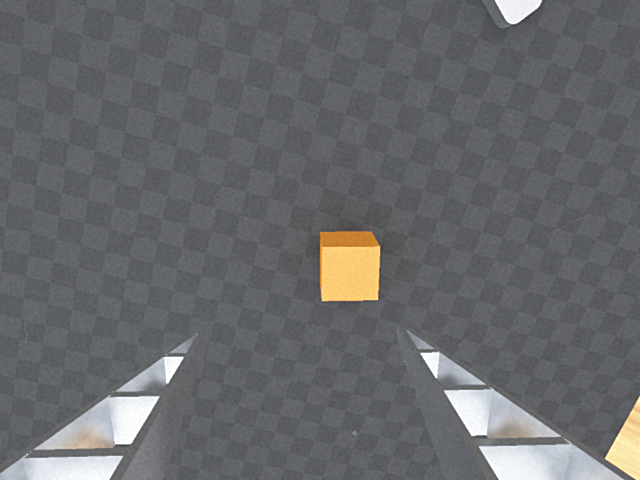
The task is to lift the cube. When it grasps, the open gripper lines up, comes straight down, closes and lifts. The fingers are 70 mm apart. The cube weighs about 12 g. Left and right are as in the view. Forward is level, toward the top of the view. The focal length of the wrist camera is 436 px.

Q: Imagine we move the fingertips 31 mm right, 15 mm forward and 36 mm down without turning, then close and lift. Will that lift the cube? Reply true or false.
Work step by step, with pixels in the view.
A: Open fingertips: (293, 260) and (450, 259)
Their height above the table: 8 mm
Way in: clear.
The fingers overlap it by 15 mm from their tips.
Width at the pads: 23 mm
Once gripped, the pads press on it head-on.
Weight: about 12 g
Center of mass: (347, 264), 1 mm horizontally from the middle of where it's gripped
The pads can hold that.
Answer: true

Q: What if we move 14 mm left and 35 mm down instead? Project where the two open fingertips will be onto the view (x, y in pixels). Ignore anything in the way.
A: (191, 296) and (349, 294)

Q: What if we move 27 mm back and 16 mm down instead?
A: (220, 373) and (385, 370)

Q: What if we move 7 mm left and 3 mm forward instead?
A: (187, 327) and (377, 324)

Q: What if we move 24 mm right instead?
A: (272, 332) and (459, 329)

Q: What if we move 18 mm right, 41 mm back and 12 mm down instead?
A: (263, 406) and (427, 402)
